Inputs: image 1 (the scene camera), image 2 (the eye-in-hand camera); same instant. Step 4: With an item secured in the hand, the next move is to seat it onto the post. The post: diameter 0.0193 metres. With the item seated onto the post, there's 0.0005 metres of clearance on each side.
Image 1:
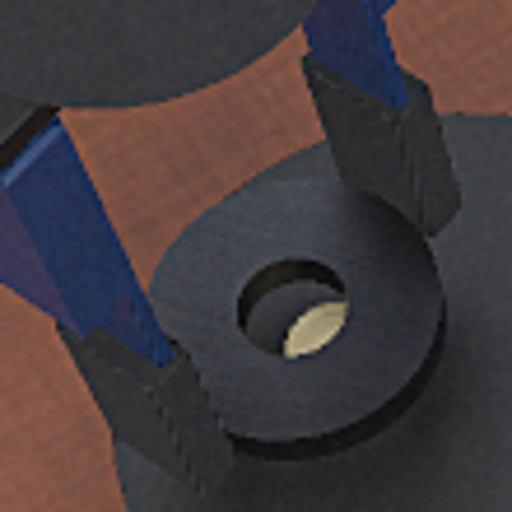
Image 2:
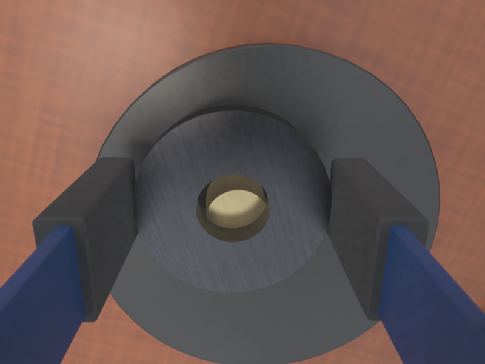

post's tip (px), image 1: (338, 346)
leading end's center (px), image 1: (300, 329)
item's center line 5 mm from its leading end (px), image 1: (295, 316)
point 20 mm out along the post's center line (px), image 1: (322, 291)
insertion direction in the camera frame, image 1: [0.02, 0.52, 0.85]
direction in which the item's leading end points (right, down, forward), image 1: [0.03, 0.51, 0.86]
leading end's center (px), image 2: (232, 197)
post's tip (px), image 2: (237, 219)
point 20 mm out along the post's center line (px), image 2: (241, 254)
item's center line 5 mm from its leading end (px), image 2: (233, 204)
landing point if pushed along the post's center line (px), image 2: (232, 196)
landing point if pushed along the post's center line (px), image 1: (300, 331)
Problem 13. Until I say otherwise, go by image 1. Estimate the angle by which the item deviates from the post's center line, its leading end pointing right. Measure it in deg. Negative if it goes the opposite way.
1.0
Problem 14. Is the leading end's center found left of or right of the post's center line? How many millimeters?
5.8 mm left
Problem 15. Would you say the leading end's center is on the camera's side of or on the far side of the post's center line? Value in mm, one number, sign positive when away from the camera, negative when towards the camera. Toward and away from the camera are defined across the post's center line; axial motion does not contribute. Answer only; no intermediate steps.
5.4
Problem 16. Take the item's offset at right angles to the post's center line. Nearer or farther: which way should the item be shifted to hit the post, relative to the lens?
Nearer
